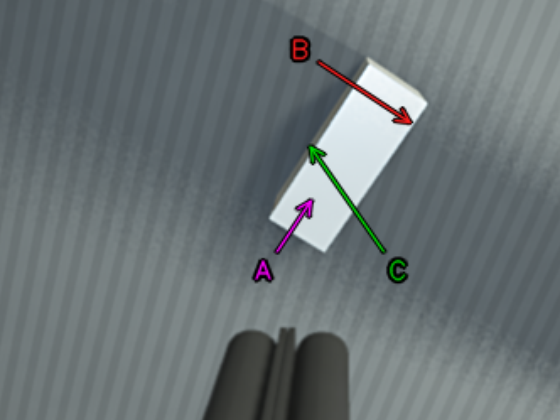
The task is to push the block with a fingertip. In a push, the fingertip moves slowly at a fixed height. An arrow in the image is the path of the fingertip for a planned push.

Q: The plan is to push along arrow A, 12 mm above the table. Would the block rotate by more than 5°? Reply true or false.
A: false
